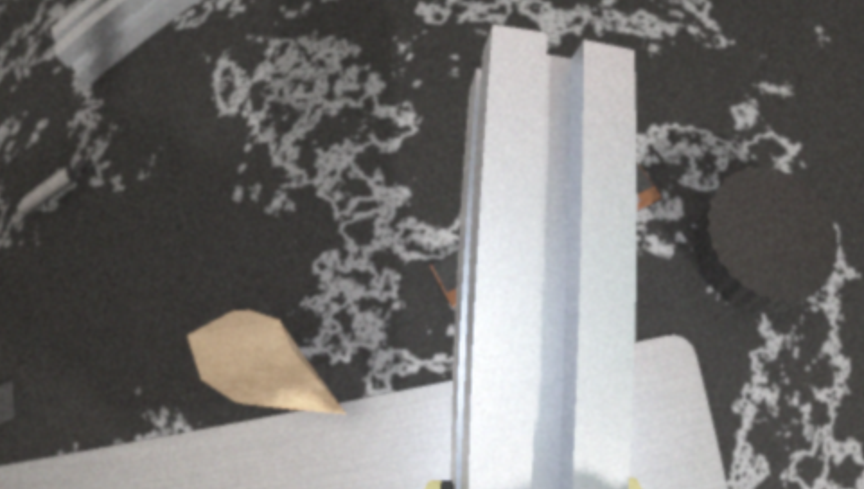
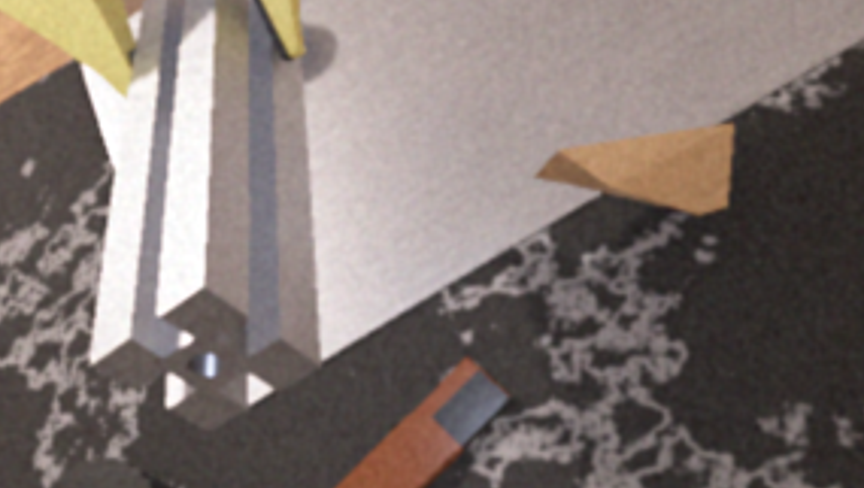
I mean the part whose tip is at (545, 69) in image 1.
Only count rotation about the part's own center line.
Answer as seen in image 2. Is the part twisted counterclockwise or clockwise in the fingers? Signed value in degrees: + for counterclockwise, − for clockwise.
14
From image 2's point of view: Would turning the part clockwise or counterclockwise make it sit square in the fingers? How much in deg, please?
Clockwise, 14°
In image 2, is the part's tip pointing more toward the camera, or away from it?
Toward
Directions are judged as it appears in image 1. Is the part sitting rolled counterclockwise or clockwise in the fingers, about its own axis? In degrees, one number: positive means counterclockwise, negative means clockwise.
-14
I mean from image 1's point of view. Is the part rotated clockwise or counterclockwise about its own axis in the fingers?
Clockwise
